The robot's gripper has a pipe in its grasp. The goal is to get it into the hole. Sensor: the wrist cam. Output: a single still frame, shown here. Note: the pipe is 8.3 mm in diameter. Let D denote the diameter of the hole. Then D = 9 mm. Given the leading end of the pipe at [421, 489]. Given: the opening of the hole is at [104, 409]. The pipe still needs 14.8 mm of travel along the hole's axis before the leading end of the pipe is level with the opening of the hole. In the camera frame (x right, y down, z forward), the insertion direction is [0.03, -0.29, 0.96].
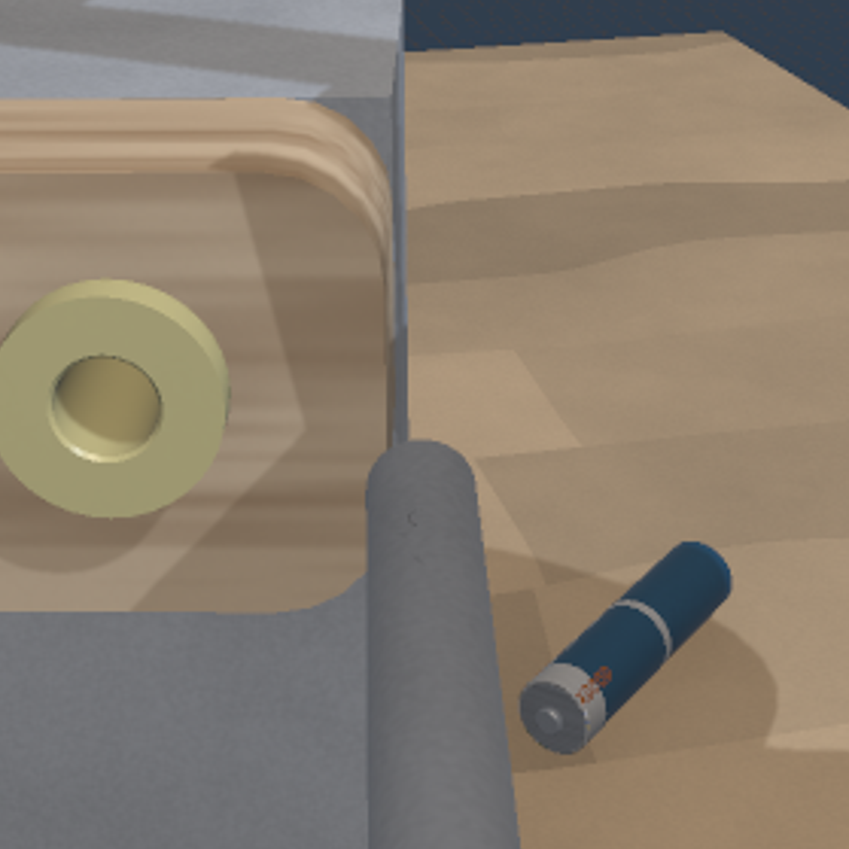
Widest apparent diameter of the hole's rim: 108 px
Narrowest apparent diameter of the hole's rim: 97 px
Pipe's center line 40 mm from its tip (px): [442, 820]
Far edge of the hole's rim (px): [95, 457]
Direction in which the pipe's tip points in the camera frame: [-0.01, -0.29, 0.96]
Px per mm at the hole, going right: 12.1
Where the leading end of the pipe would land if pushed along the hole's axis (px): [423, 407]

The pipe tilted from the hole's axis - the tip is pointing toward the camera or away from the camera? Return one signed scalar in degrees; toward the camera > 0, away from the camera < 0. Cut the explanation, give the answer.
-0.6

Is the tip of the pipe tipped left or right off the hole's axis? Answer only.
Left

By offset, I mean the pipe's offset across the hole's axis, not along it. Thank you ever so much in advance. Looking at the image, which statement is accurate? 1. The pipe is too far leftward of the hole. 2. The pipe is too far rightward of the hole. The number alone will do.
2

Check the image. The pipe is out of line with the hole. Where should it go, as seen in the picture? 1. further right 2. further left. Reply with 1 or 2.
2

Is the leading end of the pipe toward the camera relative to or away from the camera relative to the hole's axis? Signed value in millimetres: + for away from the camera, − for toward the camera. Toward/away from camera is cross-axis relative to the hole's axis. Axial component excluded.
-6.2
